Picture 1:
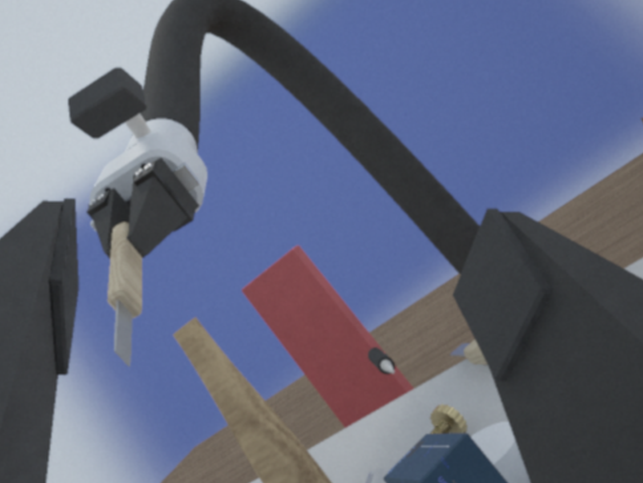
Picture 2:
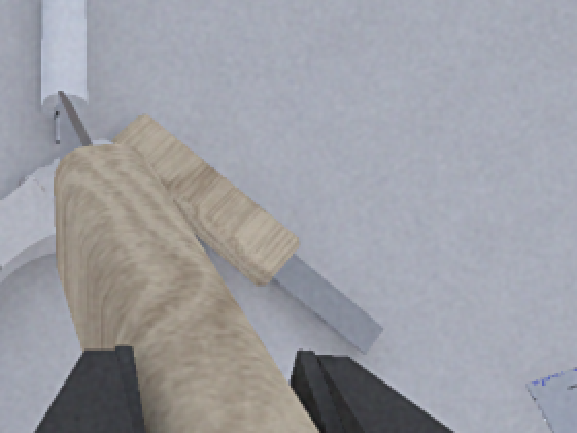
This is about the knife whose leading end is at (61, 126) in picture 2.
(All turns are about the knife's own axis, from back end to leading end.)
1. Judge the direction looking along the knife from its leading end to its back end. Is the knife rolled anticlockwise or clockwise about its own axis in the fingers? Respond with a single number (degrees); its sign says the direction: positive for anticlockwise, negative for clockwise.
-5
